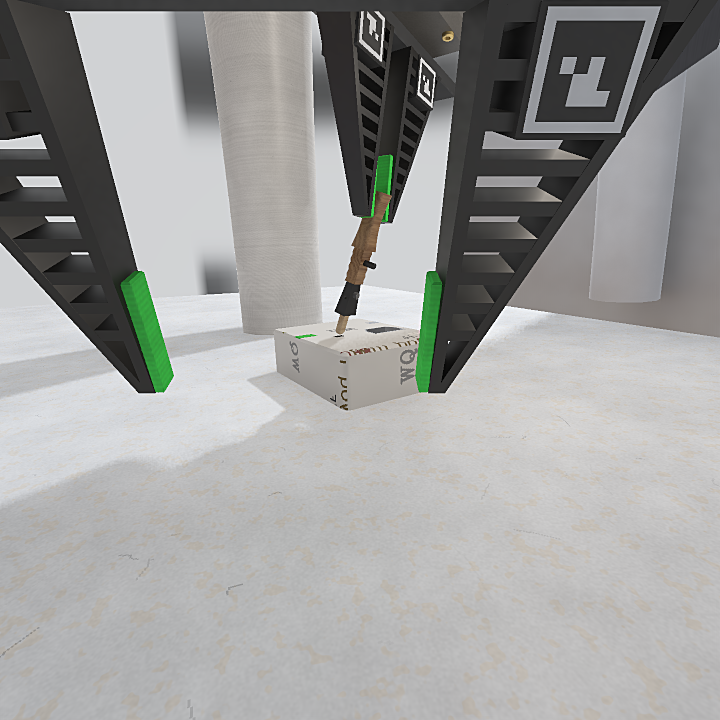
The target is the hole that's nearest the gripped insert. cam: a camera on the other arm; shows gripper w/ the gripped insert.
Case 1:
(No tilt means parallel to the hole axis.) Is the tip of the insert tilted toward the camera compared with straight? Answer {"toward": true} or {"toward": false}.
{"toward": false}
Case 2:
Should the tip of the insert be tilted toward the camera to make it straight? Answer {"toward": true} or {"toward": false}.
{"toward": true}
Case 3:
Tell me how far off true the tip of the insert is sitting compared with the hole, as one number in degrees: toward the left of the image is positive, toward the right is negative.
17.6°
